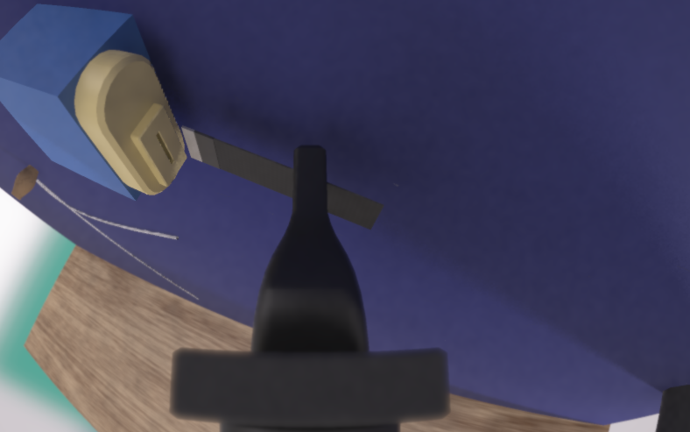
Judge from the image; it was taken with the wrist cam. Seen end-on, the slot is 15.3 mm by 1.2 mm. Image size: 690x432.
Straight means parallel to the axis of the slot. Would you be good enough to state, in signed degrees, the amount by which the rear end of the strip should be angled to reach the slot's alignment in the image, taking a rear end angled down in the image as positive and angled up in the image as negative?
-2°

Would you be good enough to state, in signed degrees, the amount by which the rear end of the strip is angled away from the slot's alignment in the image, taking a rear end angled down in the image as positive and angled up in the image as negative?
+2°

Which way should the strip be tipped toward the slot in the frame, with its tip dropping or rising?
dropping

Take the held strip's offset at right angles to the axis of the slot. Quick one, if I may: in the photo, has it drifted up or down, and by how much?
Up, 3.9 mm

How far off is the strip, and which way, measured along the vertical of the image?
3.9 mm toward the top

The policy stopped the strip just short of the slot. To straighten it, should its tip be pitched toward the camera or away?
Its tip should be pitched away from the camera.

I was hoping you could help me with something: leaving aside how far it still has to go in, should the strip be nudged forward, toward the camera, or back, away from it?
back

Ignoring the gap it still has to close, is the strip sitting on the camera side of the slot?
Yes

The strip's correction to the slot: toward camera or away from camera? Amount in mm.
Away from camera, 2.1 mm.
